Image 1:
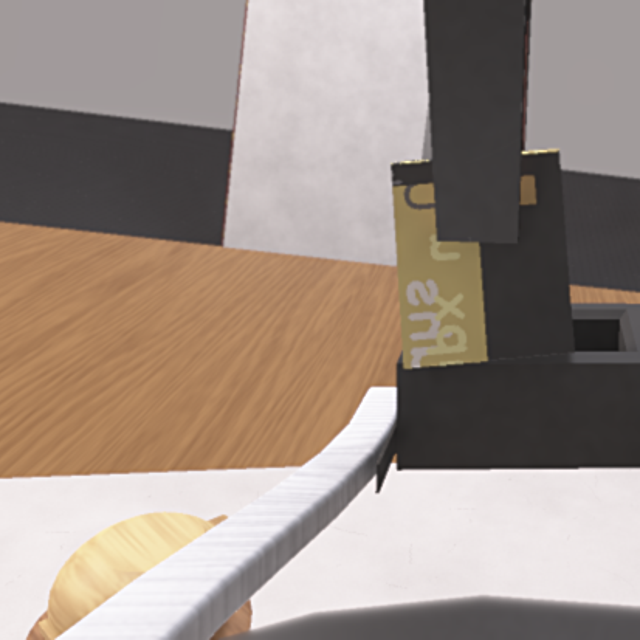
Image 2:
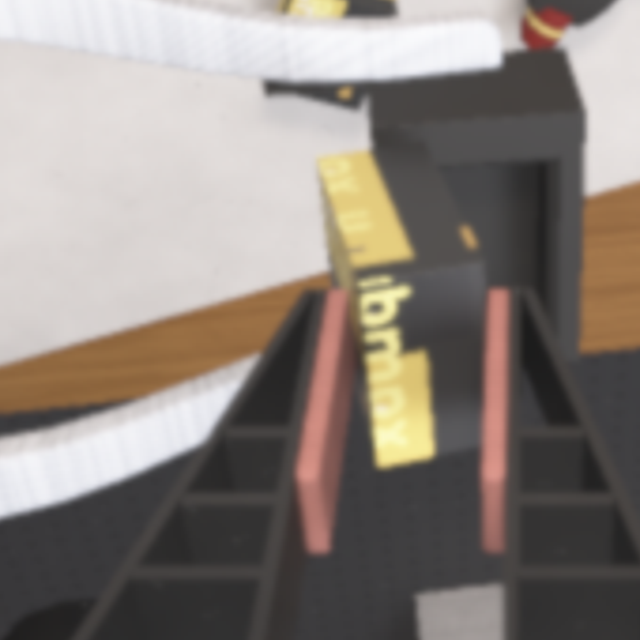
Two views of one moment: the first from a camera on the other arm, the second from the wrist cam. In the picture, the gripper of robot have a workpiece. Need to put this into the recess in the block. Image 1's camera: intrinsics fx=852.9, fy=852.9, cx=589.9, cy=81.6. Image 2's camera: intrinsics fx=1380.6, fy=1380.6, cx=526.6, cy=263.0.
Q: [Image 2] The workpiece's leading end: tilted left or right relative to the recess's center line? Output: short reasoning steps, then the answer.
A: Leading end at [378, 235]
30 mm back along its center line: [423, 351]
If it were straight, that would be at [391, 372]
The difference has a component of 35.4 px right
At about 7.92 px/mm, that's 35.4 / 7.92 = 4.5 mm
Its rear end leans asin(4.5 / 30) = 9° that way, so its leading end points left
Final answer: Left
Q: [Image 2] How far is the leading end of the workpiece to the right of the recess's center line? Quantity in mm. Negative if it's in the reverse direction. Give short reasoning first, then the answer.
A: Leading end at [378, 235], recess at [486, 261]
Gap along the axis ≈ 2.4 mm
Pushed straight in, it lands at [377, 225]
Its miss has a component of 102.6 px left
Scale that way ≈ 6.77 px/mm
Offset = 102.6 / 6.77 = 15.2 mm
Final answer: -15.2
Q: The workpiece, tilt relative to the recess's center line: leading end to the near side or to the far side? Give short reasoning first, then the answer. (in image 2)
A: If it were straight, the workpiece would be seen about 36° from end-on
It's seen about 32° from end-on
Its rear end leans 36 - 32 = 4° to the near side, so its leading end points to the far side
Final answer: Far side
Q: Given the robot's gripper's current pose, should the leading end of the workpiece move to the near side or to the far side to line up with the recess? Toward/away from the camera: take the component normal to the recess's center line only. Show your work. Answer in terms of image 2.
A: Image 2: leading end at [378, 235], recess at [486, 261]
Image 1: leading end at [493, 349], recess at [540, 329]
Let g be the gap along the axis, d the offset away from image 2's camera, and s the offset to the right in image 2
s ≈ -15.2 mm
In image 2 it looks -6.6 mm out along the axis: 0.61 g + 0.79 d + 0.05 s = -6.6
In image 1 it looks -3.3 mm out along the axis: 0.93 g + 0.02 d + 0.35 s = -3.3
Solving: g = 2.4 mm, d = -9.2 mm
Final answer: Far side
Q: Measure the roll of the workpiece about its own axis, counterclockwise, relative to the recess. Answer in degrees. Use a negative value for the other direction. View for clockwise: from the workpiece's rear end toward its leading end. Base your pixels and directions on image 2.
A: 0
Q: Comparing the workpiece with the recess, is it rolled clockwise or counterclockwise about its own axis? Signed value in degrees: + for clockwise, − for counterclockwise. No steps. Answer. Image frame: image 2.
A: 0
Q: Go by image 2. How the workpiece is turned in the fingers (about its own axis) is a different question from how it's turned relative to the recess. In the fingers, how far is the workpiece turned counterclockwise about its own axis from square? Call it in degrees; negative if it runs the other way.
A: +1
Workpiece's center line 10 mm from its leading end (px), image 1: [488, 291]
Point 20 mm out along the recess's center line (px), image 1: [542, 227]
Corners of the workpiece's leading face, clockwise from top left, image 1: [418, 345], [573, 331], [574, 353], [403, 368]
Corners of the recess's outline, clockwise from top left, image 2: [417, 177], [550, 166], [548, 336], [427, 347]
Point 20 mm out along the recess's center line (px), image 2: [503, 347]
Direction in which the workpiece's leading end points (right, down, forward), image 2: [-0.28, -0.51, 0.82]
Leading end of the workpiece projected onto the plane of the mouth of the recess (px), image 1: [492, 362]
